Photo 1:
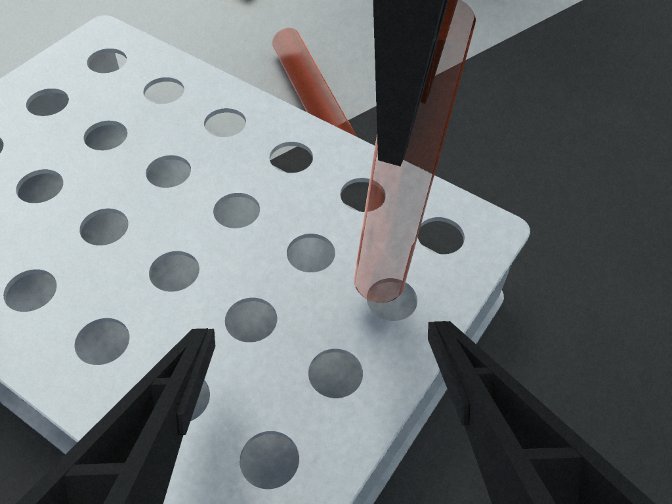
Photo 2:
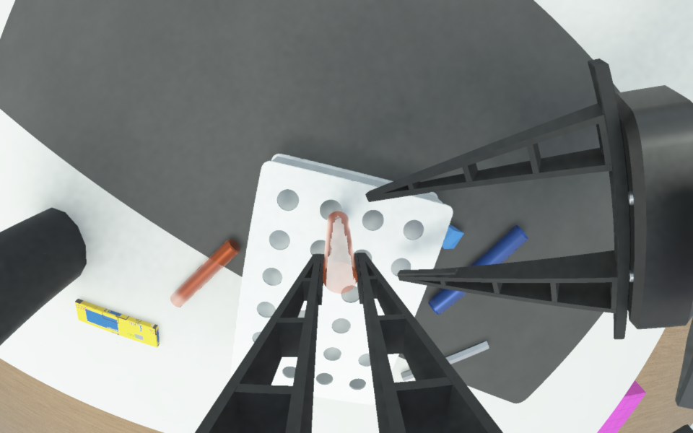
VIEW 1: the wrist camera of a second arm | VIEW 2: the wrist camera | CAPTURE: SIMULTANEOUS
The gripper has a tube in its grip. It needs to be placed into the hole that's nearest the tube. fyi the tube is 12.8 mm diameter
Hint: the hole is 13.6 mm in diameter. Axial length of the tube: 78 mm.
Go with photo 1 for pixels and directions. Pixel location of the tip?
[378, 283]
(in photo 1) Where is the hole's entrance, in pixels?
[392, 299]
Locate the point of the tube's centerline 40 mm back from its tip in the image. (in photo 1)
[401, 176]
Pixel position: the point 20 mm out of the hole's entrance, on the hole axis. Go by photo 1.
[399, 254]
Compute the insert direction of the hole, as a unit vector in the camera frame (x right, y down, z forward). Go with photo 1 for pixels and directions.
[-0.03, 0.60, 0.80]
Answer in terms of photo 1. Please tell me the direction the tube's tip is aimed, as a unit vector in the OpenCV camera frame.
[-0.07, 0.59, 0.81]
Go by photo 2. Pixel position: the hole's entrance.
[330, 210]
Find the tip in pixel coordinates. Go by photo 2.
[338, 221]
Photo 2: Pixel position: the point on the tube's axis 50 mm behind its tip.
[339, 251]
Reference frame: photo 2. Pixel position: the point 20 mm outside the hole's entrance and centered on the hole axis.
[330, 220]
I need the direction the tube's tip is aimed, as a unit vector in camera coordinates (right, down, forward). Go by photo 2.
[-0.03, -0.25, 0.97]
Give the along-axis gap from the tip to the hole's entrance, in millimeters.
11.6 mm
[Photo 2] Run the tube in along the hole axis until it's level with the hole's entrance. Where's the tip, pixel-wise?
[337, 215]
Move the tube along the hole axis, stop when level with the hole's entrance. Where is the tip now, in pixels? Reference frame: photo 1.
[375, 307]
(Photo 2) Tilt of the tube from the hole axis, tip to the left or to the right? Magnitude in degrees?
0°
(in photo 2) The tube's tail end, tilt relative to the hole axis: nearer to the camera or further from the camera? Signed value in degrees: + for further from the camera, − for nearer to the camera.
-3
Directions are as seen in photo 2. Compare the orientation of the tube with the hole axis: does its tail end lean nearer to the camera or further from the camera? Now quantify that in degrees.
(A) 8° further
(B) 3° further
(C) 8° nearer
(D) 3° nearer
D
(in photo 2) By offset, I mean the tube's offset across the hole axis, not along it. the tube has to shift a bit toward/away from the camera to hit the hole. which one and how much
toward, 3.2 mm
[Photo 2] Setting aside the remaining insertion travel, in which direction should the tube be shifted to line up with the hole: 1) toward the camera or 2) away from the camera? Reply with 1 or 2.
1
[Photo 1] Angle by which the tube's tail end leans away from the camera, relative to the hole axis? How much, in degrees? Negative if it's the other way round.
-1
